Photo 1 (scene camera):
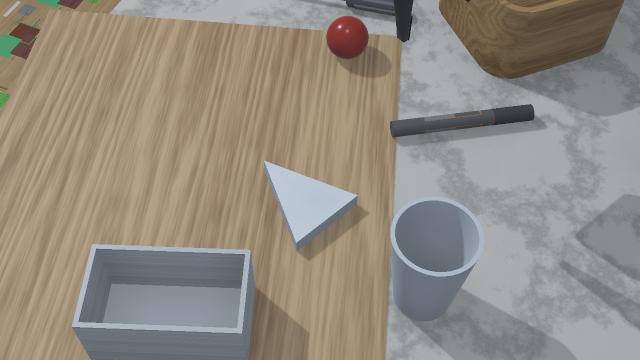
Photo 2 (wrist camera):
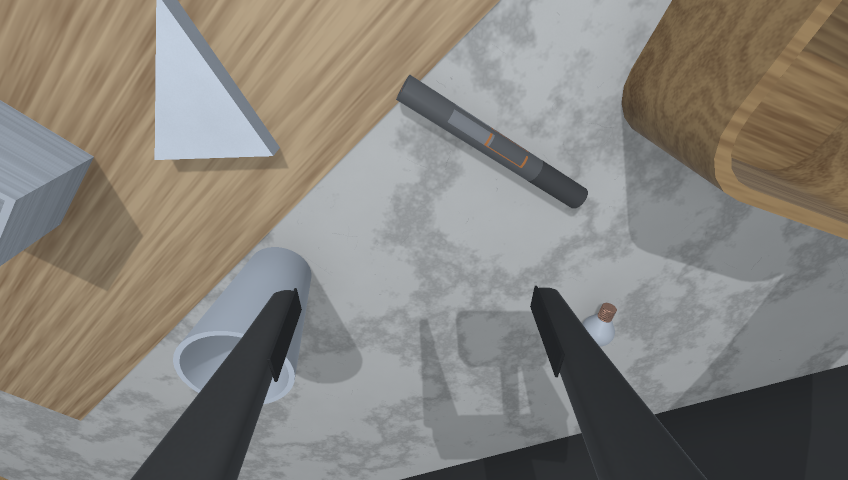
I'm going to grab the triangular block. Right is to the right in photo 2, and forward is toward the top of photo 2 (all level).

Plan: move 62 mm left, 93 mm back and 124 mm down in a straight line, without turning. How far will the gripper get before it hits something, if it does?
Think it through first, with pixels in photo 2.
Path of the gripper's tip: [416, 297] to [325, 276]
Height above the table: 161 mm to 37 mm
After 144 mm, a finger hits the cup at [210, 369].
Answer: About 144 mm
